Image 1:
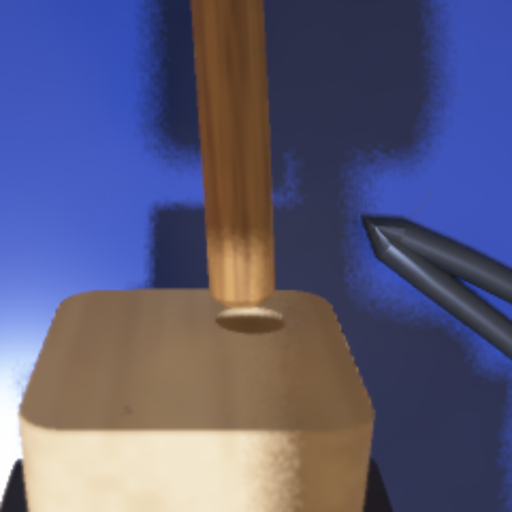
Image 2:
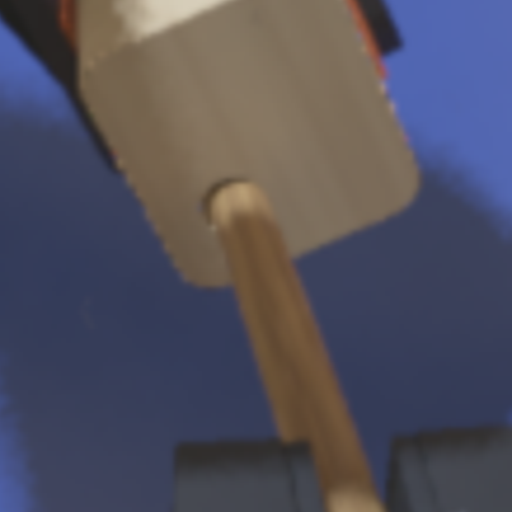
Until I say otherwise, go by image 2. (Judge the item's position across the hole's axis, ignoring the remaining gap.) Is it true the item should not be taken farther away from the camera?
No

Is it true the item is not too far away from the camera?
Yes

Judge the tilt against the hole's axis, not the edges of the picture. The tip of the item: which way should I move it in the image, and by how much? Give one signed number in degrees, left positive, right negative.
-4°

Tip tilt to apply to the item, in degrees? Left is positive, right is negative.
-4°
